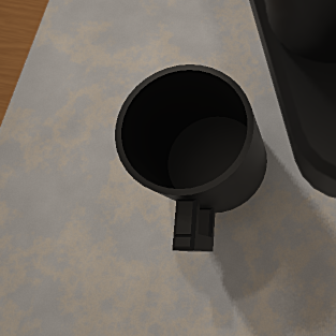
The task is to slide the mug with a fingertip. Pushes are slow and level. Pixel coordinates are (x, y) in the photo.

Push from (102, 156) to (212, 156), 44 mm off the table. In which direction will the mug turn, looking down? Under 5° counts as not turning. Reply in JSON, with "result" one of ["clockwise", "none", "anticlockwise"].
{"result": "none"}
